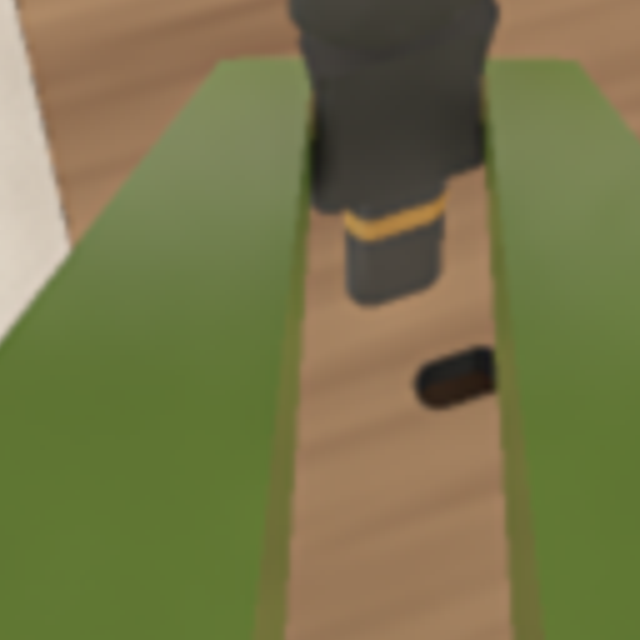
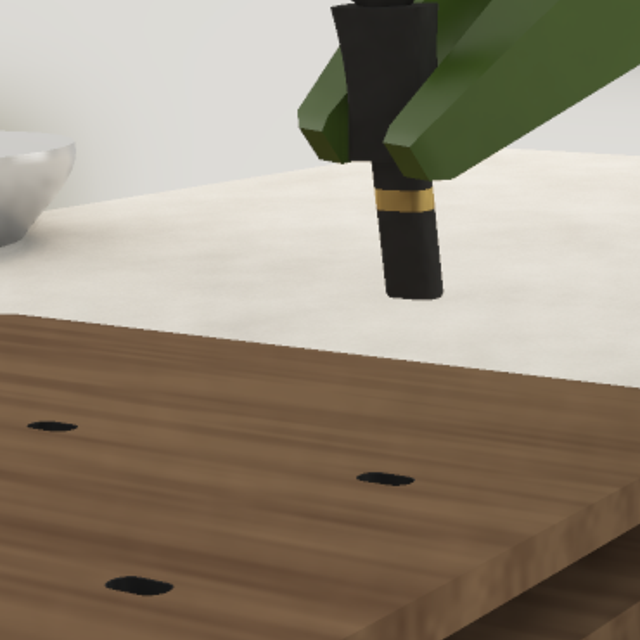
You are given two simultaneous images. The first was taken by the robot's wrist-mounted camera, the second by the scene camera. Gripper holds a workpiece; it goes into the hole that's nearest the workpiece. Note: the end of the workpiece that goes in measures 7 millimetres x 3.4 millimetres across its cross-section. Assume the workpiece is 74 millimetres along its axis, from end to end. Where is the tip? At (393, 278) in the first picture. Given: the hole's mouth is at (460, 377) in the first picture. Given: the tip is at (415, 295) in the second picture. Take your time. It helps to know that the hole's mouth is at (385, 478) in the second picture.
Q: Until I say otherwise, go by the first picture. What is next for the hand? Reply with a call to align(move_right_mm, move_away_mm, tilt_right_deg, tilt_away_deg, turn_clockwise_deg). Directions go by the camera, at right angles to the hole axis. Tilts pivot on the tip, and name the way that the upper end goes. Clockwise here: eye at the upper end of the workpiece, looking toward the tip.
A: align(5.8, 1.9, 2, -5, 1)
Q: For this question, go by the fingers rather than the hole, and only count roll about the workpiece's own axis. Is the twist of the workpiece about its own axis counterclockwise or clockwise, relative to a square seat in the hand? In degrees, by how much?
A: Counterclockwise, 19 deg
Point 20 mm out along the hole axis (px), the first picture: (475, 276)
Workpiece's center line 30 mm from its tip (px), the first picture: (399, 40)
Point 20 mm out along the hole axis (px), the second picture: (376, 311)
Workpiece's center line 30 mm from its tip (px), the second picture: (385, 19)
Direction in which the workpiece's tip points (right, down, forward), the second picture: [0.06, 0.93, 0.37]
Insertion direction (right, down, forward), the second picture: [0.01, 0.95, 0.30]
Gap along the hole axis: 22 mm
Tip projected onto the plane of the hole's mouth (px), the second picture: (424, 487)
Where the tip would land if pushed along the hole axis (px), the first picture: (384, 392)
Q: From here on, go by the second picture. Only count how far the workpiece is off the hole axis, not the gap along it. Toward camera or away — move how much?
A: 4 mm away from the camera.
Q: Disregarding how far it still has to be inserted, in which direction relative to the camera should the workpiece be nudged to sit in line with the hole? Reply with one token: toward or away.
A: away
